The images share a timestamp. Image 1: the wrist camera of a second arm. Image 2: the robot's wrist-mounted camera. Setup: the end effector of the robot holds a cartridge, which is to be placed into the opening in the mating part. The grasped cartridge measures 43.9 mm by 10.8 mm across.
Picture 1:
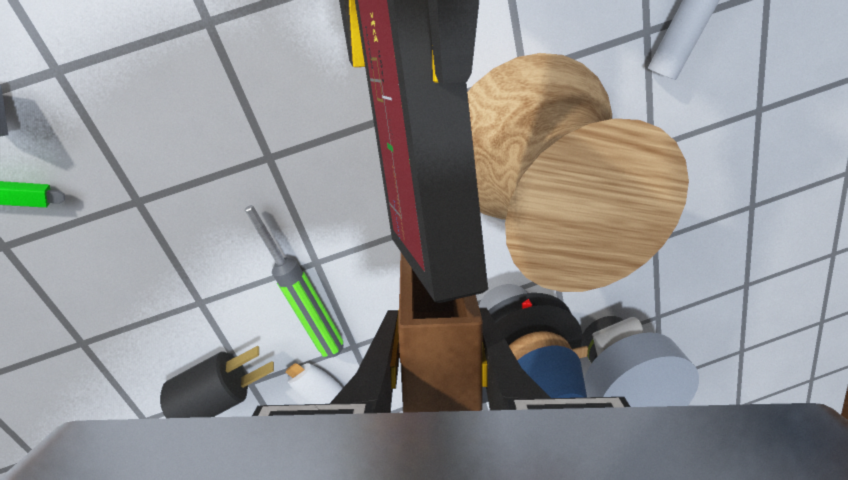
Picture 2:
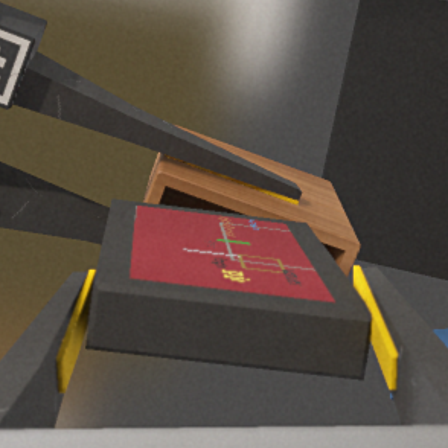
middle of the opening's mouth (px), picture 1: [435, 275]
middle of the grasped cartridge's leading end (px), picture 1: [433, 264]
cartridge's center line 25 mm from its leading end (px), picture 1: [419, 155]
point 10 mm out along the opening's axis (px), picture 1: [434, 237]
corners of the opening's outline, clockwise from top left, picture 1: [411, 245], [452, 243], [467, 317], [412, 319]
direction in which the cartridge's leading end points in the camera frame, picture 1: [0.13, 0.94, 0.31]
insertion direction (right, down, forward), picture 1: [0.03, 0.94, 0.34]
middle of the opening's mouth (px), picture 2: [247, 240]
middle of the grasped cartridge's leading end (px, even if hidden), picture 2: [206, 233]
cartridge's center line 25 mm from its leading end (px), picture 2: [213, 263]
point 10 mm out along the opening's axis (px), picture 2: [248, 255]
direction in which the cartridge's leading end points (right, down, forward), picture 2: [-0.05, -0.15, 0.99]
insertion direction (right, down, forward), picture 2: [0.02, -0.22, 0.97]
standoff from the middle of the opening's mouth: 7.3 mm
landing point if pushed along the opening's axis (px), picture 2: [206, 223]
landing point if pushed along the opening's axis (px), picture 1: [434, 293]
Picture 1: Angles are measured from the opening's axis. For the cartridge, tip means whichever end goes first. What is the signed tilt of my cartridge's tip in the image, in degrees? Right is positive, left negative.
5.8°
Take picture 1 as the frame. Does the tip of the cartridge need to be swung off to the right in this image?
No.
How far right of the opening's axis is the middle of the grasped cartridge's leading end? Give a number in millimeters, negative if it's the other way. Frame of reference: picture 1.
-0.3
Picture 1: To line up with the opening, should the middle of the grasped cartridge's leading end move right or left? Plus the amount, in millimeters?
0.3 mm right
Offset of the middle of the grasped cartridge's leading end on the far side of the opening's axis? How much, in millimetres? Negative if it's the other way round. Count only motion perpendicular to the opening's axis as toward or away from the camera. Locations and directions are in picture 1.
-10.3
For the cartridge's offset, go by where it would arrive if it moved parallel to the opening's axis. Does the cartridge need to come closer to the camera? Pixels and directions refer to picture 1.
No.
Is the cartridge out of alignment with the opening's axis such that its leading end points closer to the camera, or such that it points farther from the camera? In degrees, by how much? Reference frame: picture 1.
2.0° closer
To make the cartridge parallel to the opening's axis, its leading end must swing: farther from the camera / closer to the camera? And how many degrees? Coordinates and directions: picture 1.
2.0° farther
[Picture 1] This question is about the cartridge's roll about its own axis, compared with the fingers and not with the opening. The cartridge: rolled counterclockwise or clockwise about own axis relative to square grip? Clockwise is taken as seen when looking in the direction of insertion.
clockwise
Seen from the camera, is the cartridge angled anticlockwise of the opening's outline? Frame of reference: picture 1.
Yes
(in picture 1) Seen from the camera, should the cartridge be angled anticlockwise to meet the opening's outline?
No
